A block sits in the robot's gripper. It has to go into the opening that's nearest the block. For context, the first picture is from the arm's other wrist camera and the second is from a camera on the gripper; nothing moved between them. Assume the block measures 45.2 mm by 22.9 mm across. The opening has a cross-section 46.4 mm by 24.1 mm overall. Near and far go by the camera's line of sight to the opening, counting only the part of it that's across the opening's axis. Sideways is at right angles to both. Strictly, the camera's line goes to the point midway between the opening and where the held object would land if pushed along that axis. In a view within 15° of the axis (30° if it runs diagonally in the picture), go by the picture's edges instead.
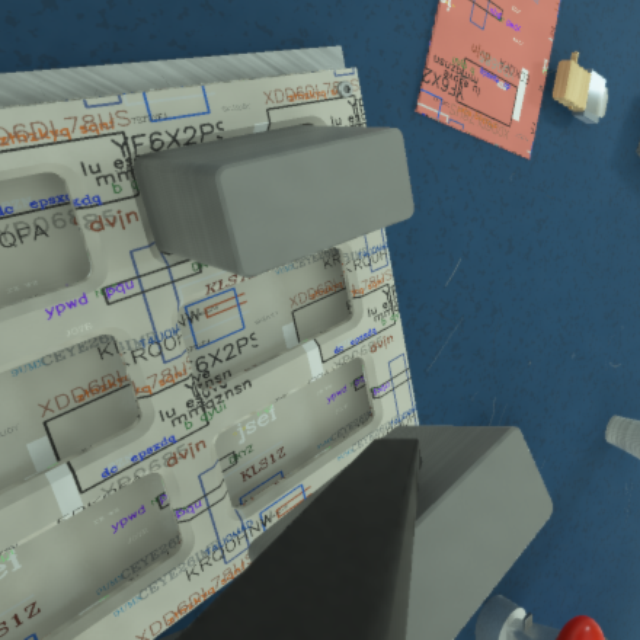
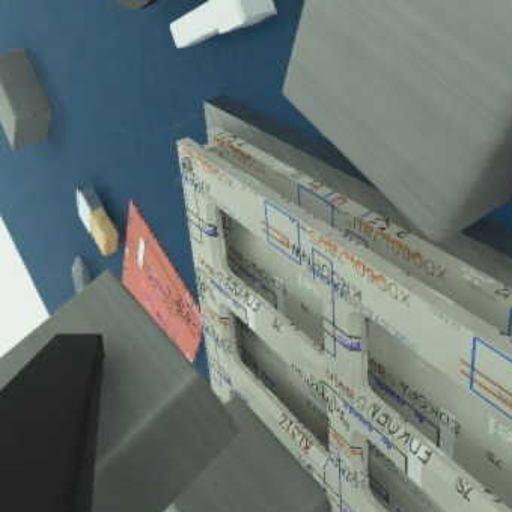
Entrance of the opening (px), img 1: (307, 429)
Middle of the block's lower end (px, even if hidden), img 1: (351, 517)
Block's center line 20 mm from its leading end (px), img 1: (397, 526)
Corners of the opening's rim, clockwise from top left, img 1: (215, 440), (366, 354), (379, 421), (238, 517)
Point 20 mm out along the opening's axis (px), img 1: (350, 452)
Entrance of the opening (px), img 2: (260, 278)
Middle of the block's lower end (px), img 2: (169, 341)
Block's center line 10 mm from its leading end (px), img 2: (134, 374)
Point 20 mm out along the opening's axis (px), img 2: (196, 313)
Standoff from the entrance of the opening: 32.7 mm
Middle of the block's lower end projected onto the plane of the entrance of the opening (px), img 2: (283, 278)
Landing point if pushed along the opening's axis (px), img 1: (278, 470)

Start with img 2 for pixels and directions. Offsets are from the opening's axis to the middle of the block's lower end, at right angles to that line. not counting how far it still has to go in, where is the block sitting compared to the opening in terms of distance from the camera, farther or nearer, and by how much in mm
nearer, 12.0 mm

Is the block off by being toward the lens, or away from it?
Toward the lens, 12.0 mm.

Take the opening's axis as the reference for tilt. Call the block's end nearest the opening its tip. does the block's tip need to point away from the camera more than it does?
yes

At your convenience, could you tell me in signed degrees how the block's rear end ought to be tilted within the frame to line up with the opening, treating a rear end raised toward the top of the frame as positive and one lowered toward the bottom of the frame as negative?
+13°

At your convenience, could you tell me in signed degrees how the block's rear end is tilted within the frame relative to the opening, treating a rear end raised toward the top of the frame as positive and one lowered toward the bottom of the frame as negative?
-13°

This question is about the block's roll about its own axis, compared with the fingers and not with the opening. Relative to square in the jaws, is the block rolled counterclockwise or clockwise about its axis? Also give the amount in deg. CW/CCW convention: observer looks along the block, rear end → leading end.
3 degrees counterclockwise

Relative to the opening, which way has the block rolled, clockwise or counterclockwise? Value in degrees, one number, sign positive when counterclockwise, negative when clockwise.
3

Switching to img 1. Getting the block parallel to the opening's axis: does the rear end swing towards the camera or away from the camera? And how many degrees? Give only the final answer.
16 degrees away
